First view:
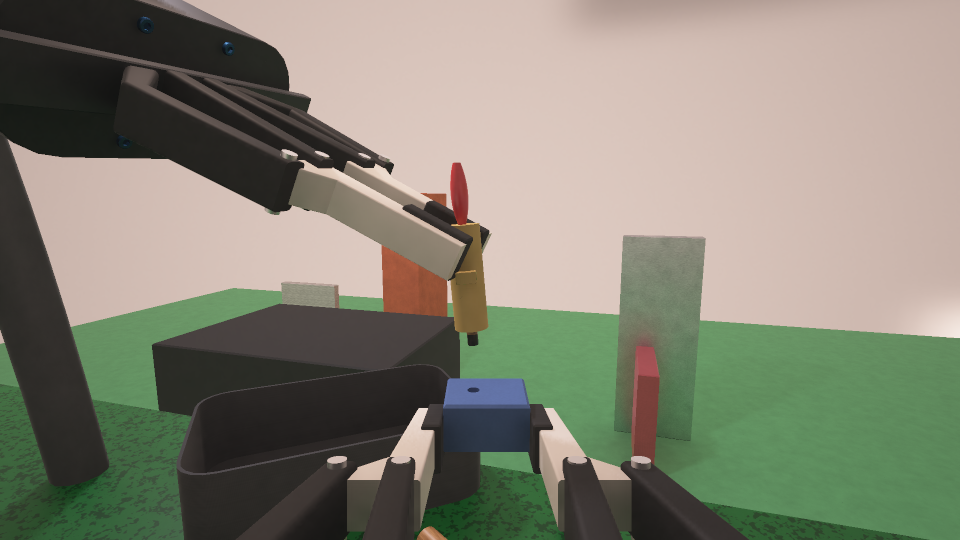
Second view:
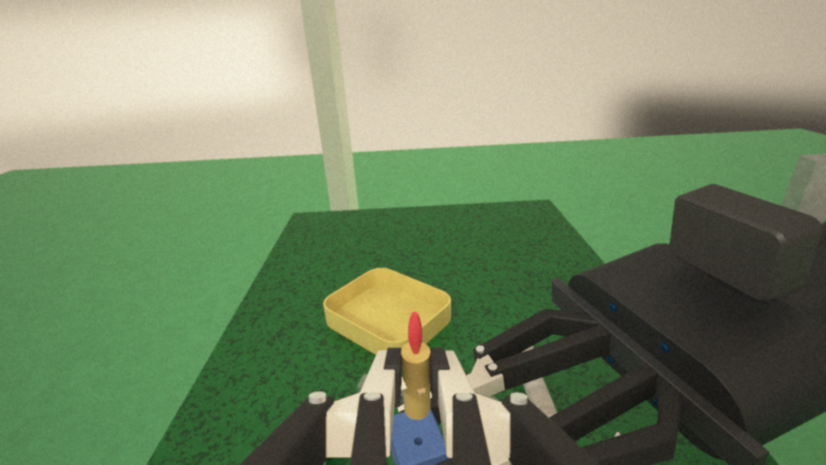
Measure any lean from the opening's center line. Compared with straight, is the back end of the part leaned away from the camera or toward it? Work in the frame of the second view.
Toward the camera
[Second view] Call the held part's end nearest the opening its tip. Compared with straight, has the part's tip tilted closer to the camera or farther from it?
Farther from the camera.
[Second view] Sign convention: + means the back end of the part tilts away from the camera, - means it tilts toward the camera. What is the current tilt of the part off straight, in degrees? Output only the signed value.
-5
